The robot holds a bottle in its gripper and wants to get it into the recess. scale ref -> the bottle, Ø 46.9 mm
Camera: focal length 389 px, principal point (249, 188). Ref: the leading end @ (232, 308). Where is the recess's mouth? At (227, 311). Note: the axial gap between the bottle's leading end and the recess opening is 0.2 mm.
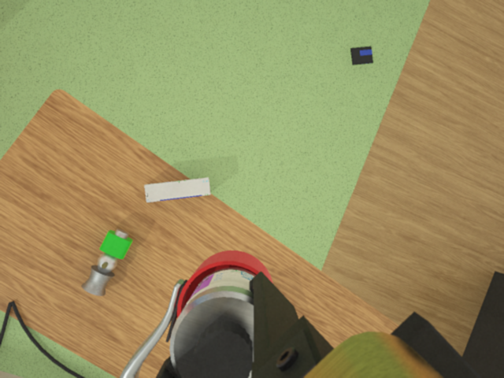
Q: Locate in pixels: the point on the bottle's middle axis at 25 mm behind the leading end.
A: (229, 321)

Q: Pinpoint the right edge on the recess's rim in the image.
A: (274, 321)

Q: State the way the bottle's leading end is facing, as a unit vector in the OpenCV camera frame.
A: [0.00, 0.03, 1.00]

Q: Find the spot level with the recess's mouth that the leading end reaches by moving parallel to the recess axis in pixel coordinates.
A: (232, 308)

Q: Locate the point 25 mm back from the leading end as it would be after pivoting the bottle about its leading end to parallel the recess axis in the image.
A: (229, 321)

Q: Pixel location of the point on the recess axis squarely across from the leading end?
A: (227, 312)

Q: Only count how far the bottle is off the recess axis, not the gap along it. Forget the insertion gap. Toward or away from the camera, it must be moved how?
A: Away from the camera

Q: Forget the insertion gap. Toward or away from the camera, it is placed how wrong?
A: Too much toward the camera
